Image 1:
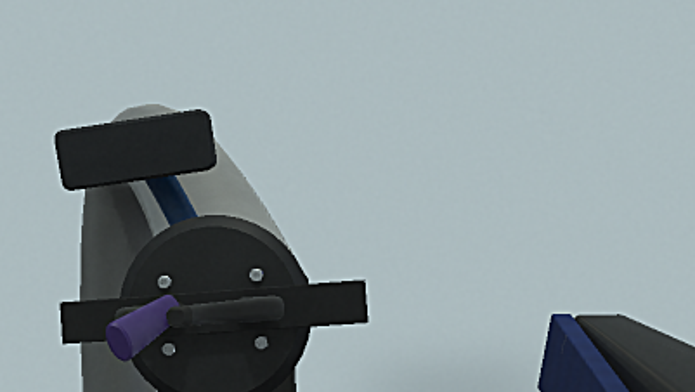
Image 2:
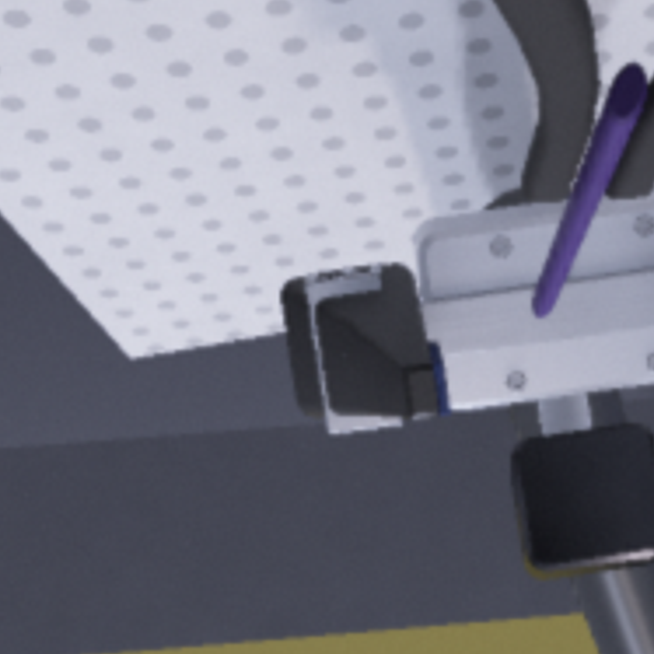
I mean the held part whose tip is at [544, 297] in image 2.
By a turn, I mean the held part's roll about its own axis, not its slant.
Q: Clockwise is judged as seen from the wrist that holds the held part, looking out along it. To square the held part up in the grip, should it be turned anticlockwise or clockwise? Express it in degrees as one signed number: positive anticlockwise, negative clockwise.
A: 21
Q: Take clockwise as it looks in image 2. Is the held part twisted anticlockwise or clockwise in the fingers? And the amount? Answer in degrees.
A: 21° clockwise
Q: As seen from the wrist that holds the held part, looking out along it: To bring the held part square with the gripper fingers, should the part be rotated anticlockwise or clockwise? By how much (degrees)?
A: 21° anticlockwise
